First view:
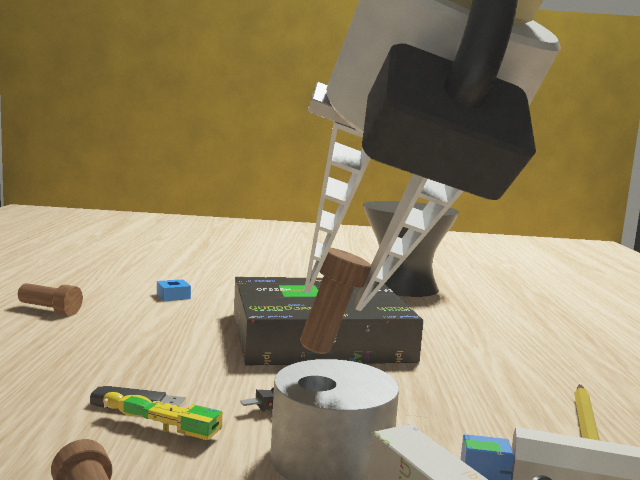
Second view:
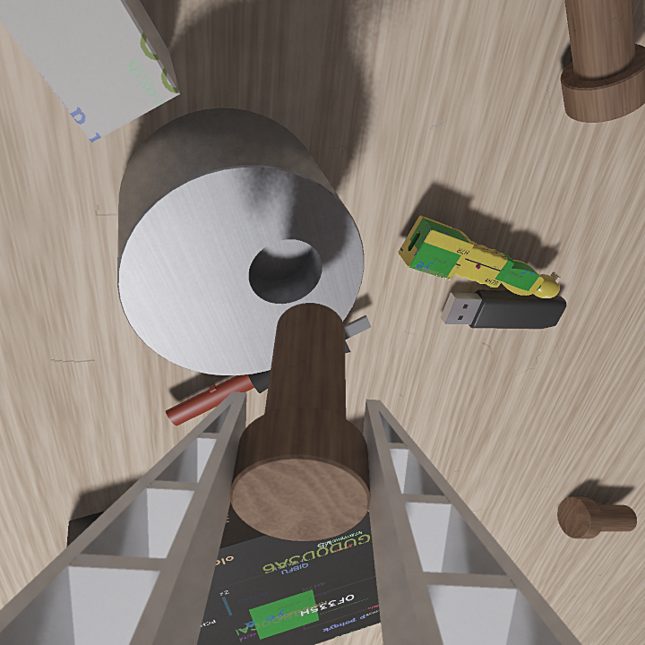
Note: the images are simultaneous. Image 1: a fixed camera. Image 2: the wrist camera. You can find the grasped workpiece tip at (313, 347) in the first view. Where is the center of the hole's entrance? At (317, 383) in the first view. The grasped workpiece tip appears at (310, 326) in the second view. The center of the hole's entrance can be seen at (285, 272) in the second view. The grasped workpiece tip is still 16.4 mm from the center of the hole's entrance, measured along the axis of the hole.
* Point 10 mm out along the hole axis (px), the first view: (318, 363)
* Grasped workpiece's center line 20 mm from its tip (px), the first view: (327, 310)
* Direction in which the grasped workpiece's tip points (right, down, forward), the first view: [-0.34, 0.92, 0.16]
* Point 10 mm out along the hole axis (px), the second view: (295, 295)
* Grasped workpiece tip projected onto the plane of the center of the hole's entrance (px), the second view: (295, 288)
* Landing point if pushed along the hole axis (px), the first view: (311, 378)
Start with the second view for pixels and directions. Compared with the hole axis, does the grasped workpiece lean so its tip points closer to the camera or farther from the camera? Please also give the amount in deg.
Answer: 6 deg farther
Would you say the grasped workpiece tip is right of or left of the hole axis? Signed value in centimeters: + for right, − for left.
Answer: 0.1
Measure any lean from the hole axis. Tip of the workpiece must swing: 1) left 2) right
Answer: 1
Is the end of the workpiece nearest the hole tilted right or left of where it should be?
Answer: right
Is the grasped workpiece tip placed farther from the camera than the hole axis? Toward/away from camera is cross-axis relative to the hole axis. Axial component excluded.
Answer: Yes
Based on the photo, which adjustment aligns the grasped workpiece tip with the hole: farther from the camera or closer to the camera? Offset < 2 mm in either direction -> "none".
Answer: Closer
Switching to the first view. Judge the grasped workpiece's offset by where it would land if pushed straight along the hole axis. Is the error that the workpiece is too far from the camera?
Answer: Yes
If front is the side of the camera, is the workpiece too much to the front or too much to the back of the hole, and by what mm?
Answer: Too much to the back, 5 mm.
